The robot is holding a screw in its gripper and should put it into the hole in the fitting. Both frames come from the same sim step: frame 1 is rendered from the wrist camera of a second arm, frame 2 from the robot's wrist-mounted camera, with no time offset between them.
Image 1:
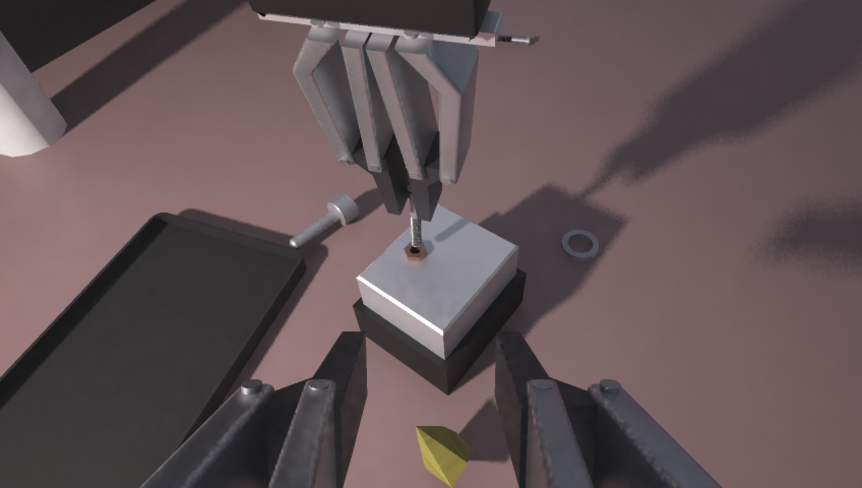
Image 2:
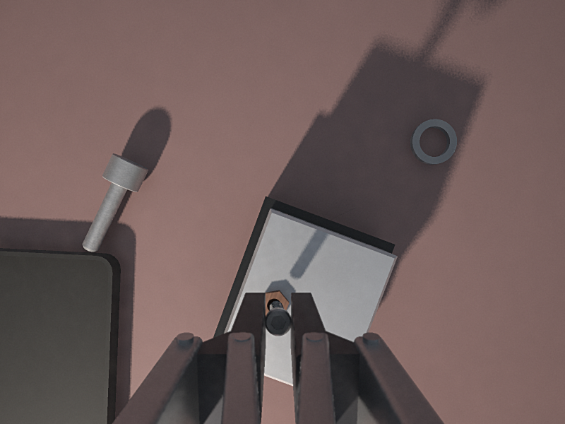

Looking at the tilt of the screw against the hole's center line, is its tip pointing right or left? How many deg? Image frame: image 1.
left, 4 degrees
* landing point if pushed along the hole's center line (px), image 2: (276, 304)
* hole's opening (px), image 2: (274, 305)
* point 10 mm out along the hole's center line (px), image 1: (413, 238)
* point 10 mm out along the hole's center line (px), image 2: (273, 311)
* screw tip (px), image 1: (416, 243)
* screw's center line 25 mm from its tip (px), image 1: (415, 210)
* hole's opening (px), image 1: (415, 249)
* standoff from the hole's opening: 5.4 mm
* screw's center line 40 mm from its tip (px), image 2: (278, 322)
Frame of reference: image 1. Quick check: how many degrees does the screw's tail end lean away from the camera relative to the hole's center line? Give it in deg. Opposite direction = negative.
5
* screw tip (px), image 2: (276, 307)
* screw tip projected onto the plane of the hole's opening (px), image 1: (417, 249)
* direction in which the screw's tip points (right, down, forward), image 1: [0.00, 0.71, 0.71]
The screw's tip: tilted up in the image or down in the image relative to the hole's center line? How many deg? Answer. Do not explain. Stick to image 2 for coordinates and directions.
down, 6 degrees
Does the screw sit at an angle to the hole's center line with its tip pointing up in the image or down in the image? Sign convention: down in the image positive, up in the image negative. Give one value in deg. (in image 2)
6
